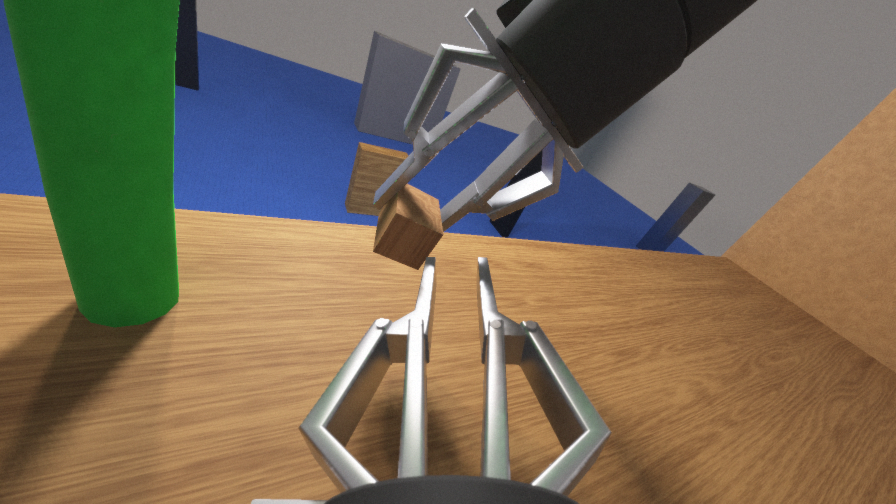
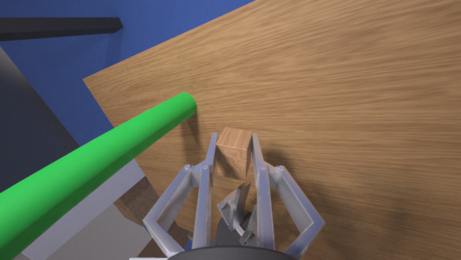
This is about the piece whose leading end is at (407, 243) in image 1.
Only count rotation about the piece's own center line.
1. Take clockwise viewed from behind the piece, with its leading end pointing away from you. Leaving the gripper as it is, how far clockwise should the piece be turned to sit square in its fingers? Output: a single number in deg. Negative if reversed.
-15
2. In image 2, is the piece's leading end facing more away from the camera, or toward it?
away
